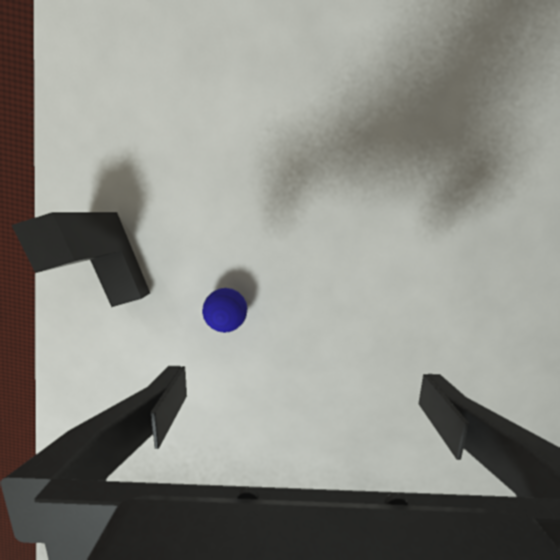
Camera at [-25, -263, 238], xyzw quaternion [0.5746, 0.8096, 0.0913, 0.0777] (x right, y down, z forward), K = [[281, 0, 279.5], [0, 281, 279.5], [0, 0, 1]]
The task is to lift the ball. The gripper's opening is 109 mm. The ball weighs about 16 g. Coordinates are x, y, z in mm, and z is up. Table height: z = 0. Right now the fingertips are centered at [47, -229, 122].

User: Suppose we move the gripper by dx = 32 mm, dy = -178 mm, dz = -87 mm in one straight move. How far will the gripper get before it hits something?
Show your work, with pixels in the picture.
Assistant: Path of the gripper's tip: [302, 384] to [61, 280]
Height above the table: 122 mm to 35 mm
Nothing is in the way.
Answer: All the way

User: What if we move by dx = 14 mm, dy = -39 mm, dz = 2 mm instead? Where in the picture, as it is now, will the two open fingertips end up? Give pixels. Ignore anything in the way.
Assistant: [96, 383] and [330, 390]

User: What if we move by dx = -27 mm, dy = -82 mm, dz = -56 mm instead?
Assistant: [101, 253] and [276, 257]

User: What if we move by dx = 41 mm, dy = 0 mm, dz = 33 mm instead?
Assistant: [131, 517] and [413, 529]

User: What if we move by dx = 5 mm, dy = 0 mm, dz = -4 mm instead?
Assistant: [187, 384] and [411, 391]

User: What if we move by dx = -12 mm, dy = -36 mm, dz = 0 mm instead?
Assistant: [116, 335] and [358, 342]

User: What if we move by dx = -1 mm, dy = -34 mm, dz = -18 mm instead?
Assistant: [135, 340] and [344, 346]

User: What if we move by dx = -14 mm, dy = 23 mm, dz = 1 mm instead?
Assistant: [241, 370] and [480, 378]
